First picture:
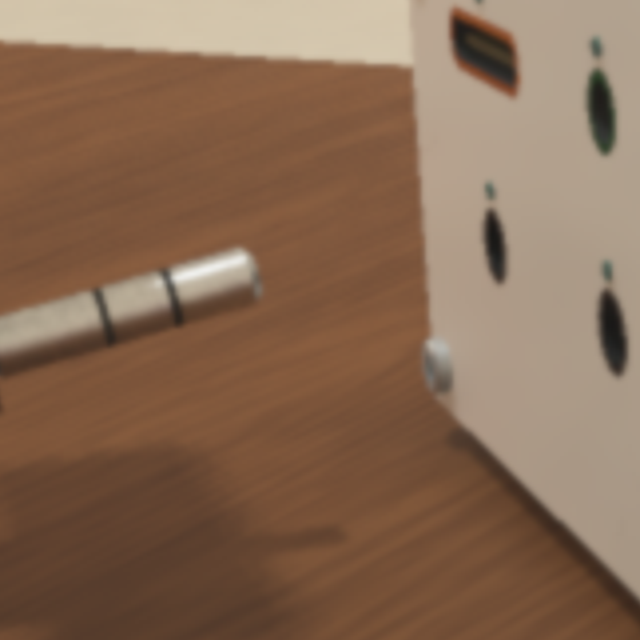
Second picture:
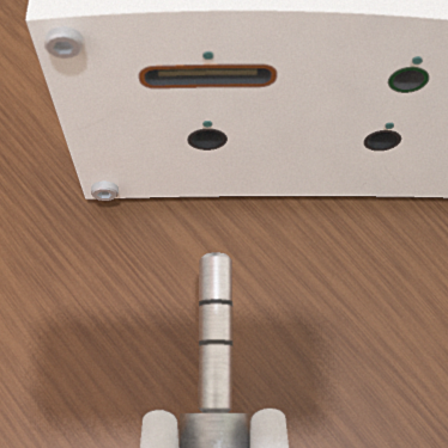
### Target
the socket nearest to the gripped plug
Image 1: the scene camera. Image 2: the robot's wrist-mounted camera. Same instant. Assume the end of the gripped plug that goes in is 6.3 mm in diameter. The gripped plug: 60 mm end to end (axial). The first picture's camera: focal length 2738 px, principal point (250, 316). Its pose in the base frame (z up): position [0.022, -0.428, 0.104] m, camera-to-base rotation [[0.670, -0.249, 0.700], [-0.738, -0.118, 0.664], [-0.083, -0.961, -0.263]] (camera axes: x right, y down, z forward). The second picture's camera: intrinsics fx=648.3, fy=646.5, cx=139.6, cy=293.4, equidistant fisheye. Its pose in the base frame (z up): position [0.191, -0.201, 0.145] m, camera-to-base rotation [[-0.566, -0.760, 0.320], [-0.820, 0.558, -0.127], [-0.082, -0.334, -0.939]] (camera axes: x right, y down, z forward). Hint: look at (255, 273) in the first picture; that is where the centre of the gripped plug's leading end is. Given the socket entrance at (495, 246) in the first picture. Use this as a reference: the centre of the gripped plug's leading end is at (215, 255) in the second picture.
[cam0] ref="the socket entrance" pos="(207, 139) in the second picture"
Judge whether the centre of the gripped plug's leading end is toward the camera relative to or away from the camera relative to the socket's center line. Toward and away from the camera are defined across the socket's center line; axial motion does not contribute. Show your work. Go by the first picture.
The first picture: tip at (255, 273), socket at (495, 246)
The second picture: tip at (215, 255), socket at (207, 139)
Let g be the gap along the axis, d the offset away from the first picture's camera, and s the offset downward in the first picture
s ≈ -0.5 mm
In the first picture it looks 25.7 mm out along the axis: 0.96 g + 0.27 d = 25.7
In the second picture it looks 0.8 mm across the axis (right is positive): -0.97 d + 0.23 s = 0.8
Solving: g = 27.0 mm, d = -0.9 mm
Answer: toward
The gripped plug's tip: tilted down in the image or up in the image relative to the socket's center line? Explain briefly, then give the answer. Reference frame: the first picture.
Tip at (255, 273)
20 mm back along its center line: (76, 325)
If it were straight, that would be at (71, 298)
The difference has a component of 27.4 px down in the image
At about 9.5 px/mm, that's 27.4 / 9.5 = 2.9 mm
Its tail end leans asin(2.9 / 20) = 8° that way, so its tip points up in the image
Answer: up
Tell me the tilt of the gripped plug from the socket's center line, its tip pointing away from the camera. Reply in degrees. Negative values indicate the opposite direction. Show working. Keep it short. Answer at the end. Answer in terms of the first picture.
If it were straight, the gripped plug would be seen about 79° from end-on
It's seen about 82° from end-on
Its tail end leans 82 - 79 = 3° away from the camera, so its tip points toward the camera
Answer: -3
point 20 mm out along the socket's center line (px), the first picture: (317, 270)
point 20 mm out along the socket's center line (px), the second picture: (210, 224)
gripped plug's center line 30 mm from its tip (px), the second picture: (215, 413)
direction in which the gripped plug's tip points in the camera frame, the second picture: [0.02, -0.98, 0.19]
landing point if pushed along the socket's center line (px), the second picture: (211, 137)
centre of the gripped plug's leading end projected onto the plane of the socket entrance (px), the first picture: (497, 241)
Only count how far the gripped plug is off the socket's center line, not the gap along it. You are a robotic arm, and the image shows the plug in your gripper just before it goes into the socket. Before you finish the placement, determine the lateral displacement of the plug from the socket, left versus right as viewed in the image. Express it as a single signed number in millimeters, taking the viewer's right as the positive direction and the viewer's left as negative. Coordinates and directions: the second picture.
+0.8 mm
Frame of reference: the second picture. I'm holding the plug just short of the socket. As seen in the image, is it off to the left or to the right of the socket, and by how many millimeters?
To the right, 0.8 mm
